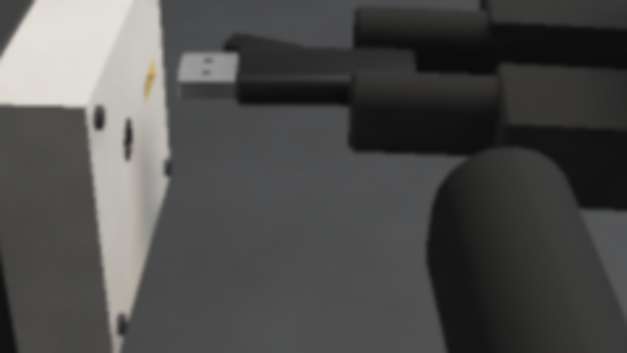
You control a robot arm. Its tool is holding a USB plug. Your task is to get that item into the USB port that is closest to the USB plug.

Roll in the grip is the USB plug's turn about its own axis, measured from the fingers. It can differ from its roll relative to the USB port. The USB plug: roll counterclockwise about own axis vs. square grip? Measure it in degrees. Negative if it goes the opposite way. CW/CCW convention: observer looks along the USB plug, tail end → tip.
0

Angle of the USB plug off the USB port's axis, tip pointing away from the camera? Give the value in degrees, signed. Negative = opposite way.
-2

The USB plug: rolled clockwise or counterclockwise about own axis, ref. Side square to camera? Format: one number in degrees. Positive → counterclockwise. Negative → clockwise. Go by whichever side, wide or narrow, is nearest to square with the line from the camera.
29

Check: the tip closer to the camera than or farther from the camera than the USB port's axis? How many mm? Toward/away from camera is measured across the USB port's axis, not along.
Can't tell exactly from this view: somewhere between 8.0 mm closer and 5.0 mm farther. I'd look again from closer, or from another side.

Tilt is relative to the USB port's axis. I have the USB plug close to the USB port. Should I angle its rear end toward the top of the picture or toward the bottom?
Bottom

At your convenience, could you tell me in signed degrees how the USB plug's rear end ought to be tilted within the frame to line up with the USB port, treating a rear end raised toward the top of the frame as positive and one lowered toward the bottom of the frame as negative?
-2°
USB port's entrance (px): (149, 80)
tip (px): (180, 76)
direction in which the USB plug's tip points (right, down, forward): [-1.00, -0.01, 0.08]
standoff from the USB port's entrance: 7.0 mm
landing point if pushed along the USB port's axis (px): (147, 75)
